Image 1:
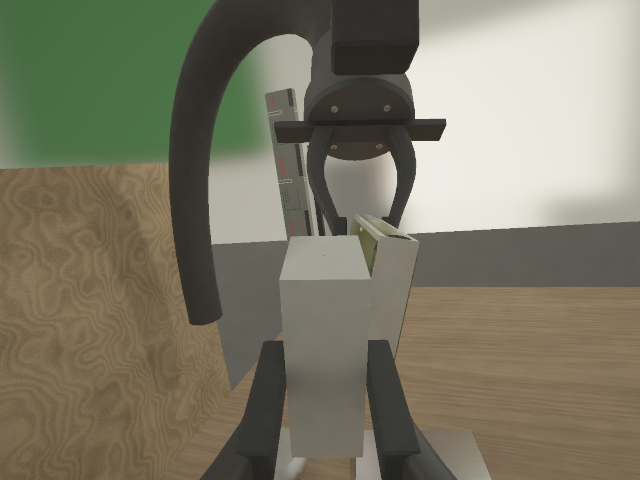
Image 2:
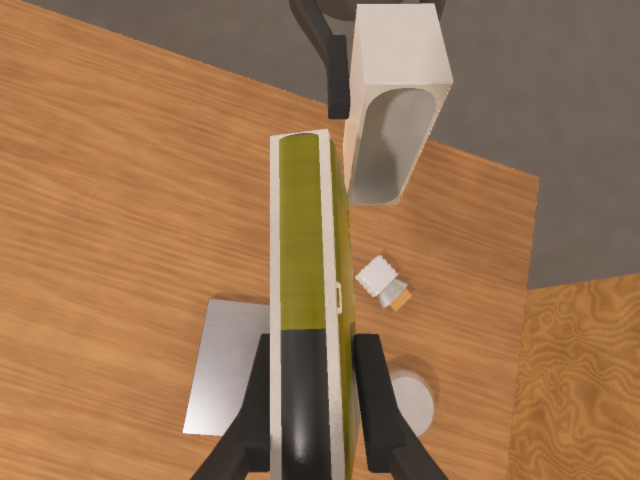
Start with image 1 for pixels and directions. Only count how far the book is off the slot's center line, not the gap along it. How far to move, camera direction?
4.9 mm toward the camera.

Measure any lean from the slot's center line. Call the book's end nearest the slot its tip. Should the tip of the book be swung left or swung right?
It should be swung left.

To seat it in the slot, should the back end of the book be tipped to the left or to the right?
right

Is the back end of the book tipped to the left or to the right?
left

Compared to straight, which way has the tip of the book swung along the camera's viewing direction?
Toward the camera

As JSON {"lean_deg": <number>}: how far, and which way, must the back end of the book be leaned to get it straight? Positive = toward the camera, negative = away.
{"lean_deg": 10}

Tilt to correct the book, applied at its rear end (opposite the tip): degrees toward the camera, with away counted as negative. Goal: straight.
10°

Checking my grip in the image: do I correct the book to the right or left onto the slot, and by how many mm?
Left, 23.1 mm
